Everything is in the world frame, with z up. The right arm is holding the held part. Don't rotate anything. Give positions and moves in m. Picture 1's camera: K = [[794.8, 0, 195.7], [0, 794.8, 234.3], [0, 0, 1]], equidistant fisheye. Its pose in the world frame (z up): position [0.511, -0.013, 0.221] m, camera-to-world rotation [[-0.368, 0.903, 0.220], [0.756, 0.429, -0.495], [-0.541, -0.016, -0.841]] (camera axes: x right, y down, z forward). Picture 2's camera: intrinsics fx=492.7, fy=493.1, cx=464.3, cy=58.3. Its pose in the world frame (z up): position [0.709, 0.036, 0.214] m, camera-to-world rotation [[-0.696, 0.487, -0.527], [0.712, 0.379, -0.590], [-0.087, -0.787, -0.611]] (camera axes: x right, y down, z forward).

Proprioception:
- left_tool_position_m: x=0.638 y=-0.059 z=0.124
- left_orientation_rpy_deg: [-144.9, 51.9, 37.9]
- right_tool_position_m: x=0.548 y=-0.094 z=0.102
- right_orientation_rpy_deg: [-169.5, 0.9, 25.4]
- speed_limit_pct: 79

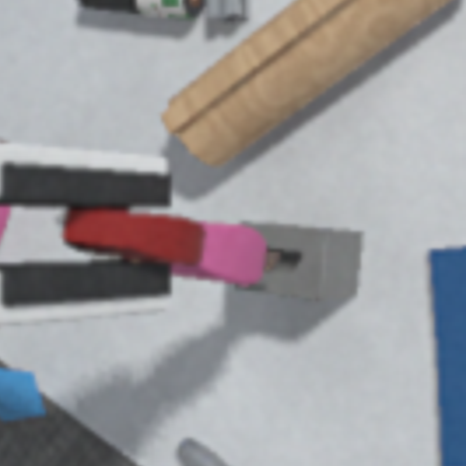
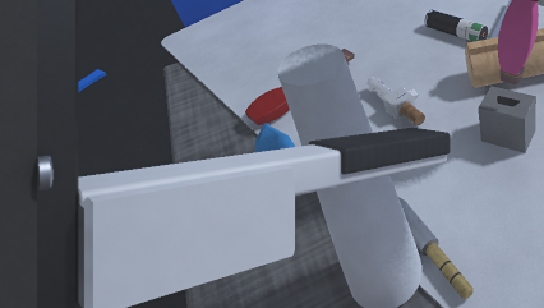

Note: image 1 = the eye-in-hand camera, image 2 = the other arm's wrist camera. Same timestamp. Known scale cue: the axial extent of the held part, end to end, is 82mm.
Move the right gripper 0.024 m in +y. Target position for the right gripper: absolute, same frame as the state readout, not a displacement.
x=0.548 y=-0.070 z=0.102

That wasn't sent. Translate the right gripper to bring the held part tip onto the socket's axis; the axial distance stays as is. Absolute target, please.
x=0.549 y=-0.096 z=0.102
